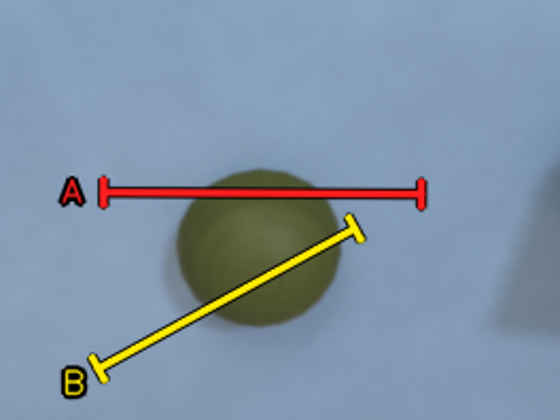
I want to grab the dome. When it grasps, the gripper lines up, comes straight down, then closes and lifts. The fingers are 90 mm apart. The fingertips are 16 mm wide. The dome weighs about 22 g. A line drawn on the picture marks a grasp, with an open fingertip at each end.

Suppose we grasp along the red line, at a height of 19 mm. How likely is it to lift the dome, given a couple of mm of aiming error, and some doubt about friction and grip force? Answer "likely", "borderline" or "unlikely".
unlikely
